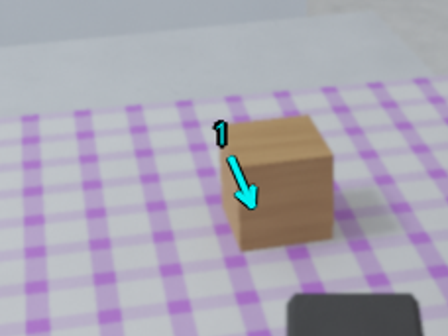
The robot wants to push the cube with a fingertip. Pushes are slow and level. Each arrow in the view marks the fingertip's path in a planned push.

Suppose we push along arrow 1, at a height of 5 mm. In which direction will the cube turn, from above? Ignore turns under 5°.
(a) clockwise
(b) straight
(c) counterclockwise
c
